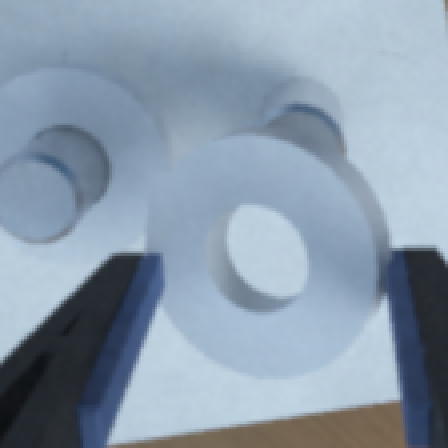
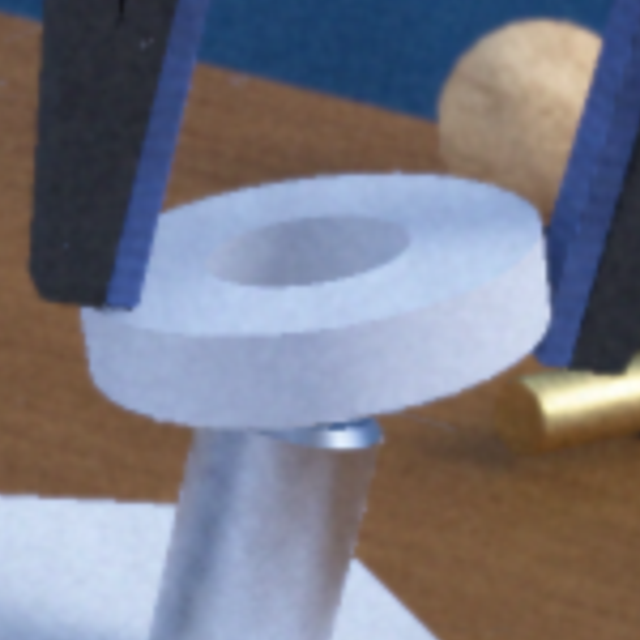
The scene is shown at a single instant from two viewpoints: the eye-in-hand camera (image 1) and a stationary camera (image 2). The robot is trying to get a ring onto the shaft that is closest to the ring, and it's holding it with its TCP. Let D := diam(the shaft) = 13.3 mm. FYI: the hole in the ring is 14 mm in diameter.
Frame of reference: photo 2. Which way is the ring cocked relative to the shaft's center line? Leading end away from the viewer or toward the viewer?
Away

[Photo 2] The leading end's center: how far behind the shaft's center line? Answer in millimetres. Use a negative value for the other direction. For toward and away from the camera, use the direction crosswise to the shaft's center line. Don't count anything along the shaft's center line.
-10.7

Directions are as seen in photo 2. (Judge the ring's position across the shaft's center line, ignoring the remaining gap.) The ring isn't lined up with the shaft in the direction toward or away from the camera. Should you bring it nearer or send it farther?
Farther

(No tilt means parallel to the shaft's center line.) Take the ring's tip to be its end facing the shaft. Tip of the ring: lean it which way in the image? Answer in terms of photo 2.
Left

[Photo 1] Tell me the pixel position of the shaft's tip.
(296, 153)

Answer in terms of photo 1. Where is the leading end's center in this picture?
(275, 245)

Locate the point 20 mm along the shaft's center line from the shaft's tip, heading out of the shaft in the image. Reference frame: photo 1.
(291, 193)

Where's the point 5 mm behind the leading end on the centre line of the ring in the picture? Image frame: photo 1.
(260, 256)

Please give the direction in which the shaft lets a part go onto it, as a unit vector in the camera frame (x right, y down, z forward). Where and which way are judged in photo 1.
[0.04, -0.26, 0.97]

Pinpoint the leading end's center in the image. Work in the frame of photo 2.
(319, 341)

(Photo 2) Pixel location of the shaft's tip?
(295, 400)

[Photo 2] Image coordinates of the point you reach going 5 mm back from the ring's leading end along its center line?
(310, 272)

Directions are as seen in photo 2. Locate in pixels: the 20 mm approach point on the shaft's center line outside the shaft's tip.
(358, 130)

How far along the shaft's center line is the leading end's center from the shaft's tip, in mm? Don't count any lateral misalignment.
7.8 mm

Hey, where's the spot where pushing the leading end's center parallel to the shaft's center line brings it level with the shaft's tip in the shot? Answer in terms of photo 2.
(294, 448)

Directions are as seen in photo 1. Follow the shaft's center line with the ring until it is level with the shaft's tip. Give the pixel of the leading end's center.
(278, 227)

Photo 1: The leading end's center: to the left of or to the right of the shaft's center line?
Left

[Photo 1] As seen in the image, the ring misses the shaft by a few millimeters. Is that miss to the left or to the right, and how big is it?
To the left, 1.1 mm

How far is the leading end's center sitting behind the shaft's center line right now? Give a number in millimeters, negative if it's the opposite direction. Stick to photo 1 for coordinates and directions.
10.7

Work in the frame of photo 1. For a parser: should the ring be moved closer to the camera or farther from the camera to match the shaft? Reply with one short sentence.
It should be moved closer to the camera.
